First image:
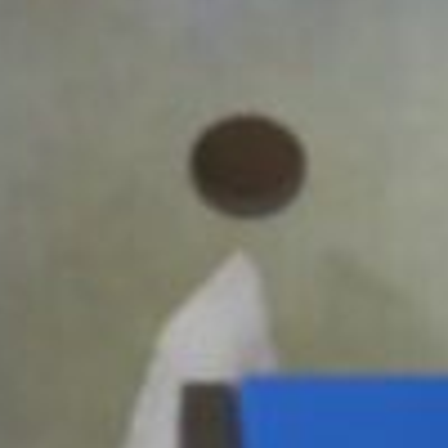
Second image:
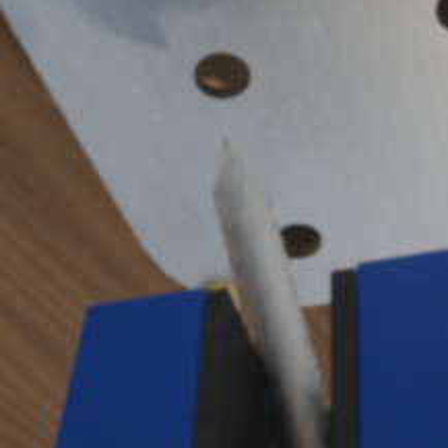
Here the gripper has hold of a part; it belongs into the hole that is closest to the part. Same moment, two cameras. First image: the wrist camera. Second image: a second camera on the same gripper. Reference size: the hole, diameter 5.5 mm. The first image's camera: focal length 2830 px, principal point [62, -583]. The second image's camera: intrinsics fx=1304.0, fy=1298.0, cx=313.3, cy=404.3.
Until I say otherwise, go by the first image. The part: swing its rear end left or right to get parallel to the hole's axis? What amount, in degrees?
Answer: 10 deg right

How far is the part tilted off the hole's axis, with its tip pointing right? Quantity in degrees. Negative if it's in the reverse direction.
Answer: +10

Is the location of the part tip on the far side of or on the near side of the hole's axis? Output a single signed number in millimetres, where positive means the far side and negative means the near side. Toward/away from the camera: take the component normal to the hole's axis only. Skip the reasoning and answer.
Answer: -1

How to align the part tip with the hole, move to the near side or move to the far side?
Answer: far side
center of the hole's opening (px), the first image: [247, 167]
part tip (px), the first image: [244, 259]
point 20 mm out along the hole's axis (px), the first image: [253, 436]
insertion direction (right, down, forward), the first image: [0.05, -0.28, 0.96]
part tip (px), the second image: [226, 140]
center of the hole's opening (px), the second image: [222, 76]
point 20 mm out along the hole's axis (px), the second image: [222, 224]
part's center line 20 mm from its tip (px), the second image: [266, 291]
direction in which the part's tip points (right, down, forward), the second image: [-0.20, -0.75, 0.63]
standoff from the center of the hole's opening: 9 mm
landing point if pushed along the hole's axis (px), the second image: [226, 80]
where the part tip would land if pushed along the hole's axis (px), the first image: [243, 155]
